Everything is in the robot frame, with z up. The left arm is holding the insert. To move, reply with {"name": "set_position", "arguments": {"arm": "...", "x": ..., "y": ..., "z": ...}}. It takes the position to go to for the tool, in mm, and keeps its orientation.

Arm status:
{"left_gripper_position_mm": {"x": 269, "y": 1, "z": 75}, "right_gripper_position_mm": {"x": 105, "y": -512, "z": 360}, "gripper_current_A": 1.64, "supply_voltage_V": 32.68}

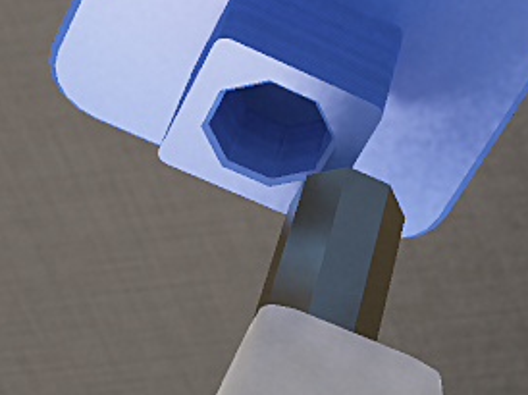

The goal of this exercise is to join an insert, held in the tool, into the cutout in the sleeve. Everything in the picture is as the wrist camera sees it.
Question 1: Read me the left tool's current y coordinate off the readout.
1

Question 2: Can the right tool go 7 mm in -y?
{"name": "set_position", "arguments": {"arm": "right", "x": 105, "y": -519, "z": 360}}

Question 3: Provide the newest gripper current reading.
1.64 A

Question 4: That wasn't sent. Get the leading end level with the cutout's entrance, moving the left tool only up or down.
{"name": "set_position", "arguments": {"arm": "left", "x": 269, "y": 1, "z": 74}}
